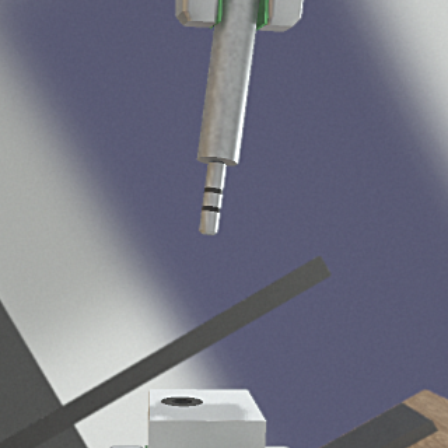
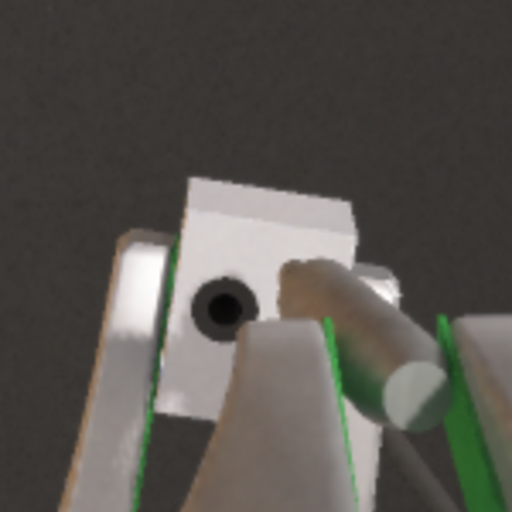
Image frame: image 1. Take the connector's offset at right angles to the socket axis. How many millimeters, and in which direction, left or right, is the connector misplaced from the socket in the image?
4.1 mm, right

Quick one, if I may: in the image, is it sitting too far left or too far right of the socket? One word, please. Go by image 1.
right

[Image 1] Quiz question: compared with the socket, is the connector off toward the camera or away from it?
Away from it

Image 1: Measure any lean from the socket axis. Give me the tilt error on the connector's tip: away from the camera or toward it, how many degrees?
Toward the camera, 8°

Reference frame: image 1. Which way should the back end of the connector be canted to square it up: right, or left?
It should be canted left.

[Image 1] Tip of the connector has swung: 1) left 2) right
1
